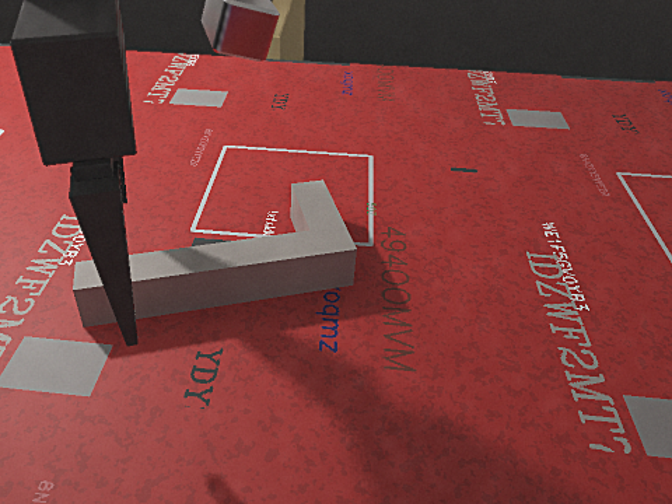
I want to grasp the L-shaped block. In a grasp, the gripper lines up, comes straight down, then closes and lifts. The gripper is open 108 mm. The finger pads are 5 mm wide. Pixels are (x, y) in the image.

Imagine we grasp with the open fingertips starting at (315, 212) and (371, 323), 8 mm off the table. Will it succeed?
No
